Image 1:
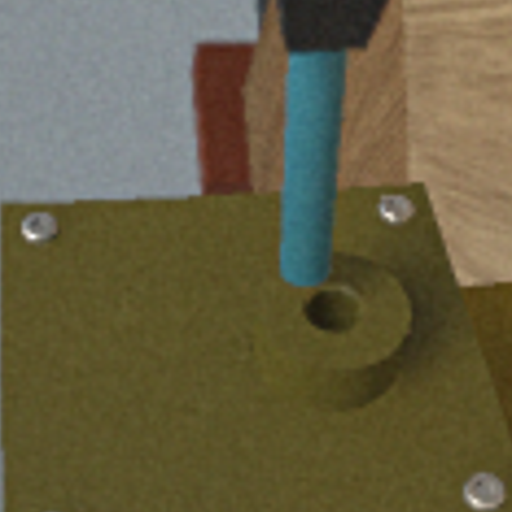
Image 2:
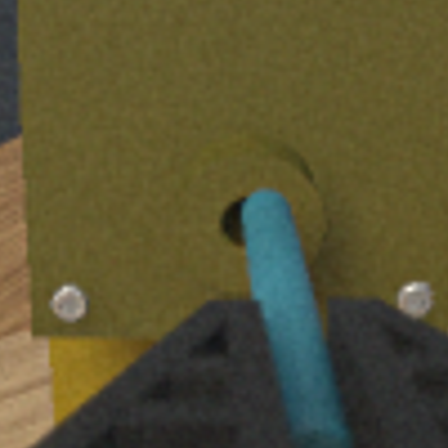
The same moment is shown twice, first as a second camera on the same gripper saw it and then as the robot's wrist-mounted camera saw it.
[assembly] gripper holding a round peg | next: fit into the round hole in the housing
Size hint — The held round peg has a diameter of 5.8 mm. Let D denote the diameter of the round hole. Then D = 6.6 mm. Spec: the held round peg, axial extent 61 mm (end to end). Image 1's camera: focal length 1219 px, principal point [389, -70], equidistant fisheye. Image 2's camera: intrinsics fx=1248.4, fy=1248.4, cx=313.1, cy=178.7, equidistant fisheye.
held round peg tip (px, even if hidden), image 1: [305, 271]
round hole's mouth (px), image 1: [334, 308]
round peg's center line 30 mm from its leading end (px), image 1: [316, 84]
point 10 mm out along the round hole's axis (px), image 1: [342, 254]
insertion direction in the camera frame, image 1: [-0.13, 0.83, 0.55]
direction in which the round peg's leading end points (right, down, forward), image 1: [-0.08, 0.82, 0.57]
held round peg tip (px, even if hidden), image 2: [266, 212]
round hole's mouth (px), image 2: [250, 225]
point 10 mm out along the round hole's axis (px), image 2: [254, 255]
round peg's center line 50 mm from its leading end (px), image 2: [302, 393]
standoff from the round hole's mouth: 5 mm
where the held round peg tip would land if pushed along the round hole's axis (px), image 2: [263, 196]
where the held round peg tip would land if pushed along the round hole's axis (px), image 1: [301, 300]
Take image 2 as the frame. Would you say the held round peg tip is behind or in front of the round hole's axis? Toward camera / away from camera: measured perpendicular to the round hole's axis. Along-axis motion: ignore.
in front
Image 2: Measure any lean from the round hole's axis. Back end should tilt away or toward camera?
away
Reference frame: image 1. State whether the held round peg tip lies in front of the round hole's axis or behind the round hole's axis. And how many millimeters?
0 mm
